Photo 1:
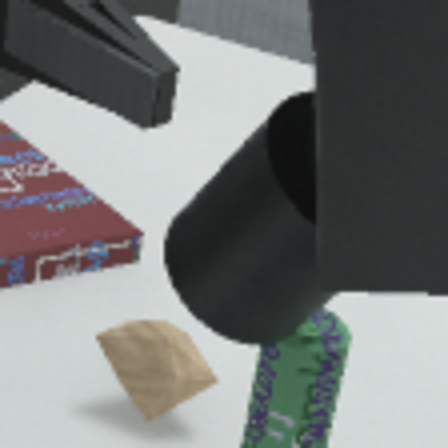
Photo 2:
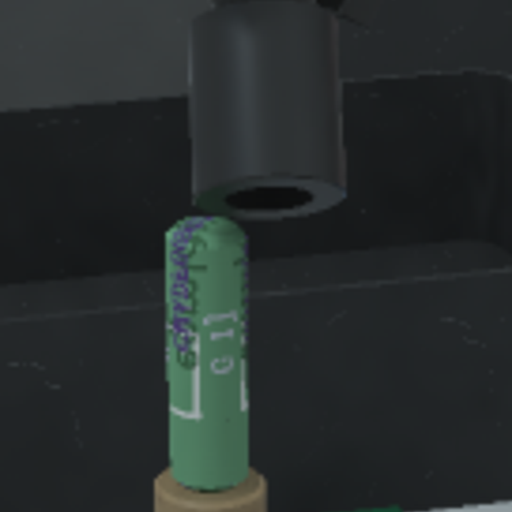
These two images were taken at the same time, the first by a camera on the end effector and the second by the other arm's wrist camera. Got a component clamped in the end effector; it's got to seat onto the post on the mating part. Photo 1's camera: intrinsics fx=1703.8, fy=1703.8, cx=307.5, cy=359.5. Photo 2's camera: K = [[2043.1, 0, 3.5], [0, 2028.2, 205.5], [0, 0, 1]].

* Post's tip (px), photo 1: [310, 320]
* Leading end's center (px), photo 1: [236, 272]
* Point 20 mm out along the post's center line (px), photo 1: [346, 148]
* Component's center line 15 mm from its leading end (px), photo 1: [311, 199]
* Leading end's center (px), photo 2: [269, 199]
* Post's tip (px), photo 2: [205, 226]
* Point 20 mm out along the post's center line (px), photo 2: [202, 60]
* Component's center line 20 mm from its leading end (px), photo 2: [261, 34]
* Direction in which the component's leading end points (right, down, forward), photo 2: [0.01, 0.96, -0.28]
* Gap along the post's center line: 5 mm
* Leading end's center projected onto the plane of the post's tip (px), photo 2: [269, 238]
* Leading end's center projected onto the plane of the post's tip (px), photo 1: [229, 312]
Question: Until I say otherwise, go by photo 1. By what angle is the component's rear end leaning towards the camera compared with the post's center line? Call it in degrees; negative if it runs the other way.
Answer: 24.8
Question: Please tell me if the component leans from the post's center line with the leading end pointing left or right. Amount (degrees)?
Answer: Left, 23.9°
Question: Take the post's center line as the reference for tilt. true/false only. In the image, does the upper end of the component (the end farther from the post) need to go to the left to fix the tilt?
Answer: true
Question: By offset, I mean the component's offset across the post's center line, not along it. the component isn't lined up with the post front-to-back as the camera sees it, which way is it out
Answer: forward, toward the camera
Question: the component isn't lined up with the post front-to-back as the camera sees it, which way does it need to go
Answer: back, away from the camera
